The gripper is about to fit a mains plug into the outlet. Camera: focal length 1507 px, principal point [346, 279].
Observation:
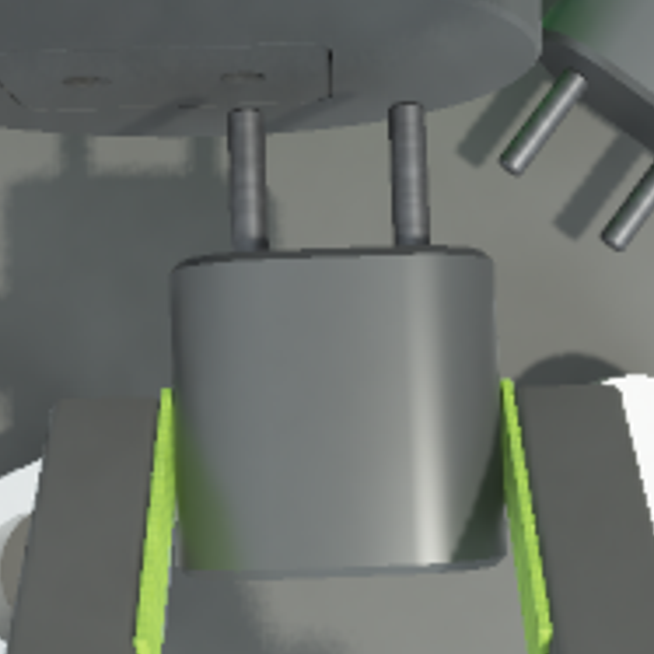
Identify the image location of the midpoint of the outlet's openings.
[165, 79]

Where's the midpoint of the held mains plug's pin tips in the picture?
[325, 107]

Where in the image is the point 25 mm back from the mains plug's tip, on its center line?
[333, 318]

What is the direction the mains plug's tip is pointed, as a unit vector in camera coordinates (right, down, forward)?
[-0.04, -0.99, 0.10]

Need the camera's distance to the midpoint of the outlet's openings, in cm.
18.4 cm

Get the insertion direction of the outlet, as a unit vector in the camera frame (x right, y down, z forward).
[-0.03, -1.00, 0.09]

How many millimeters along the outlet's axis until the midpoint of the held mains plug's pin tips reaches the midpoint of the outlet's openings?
4.6 mm

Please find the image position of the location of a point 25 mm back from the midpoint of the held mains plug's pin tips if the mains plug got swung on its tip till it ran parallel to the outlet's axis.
[332, 318]

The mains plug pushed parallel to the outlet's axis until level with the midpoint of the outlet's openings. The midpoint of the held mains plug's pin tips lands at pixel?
[324, 69]

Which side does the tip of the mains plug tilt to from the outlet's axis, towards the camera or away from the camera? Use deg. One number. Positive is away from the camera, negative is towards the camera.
+1.0

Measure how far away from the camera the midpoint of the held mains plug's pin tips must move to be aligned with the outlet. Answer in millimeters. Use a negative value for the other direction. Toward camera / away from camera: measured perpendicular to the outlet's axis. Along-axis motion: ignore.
+4.2

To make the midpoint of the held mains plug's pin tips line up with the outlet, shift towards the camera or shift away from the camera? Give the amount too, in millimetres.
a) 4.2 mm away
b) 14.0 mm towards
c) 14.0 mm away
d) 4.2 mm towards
a

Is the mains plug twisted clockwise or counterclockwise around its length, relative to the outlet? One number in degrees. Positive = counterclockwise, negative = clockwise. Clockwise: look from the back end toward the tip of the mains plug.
0.0

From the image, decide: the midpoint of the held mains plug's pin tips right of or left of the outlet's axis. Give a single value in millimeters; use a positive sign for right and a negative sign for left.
+19.1

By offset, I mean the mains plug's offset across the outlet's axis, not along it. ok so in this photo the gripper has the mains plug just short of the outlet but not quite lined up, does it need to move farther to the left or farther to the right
farther to the left
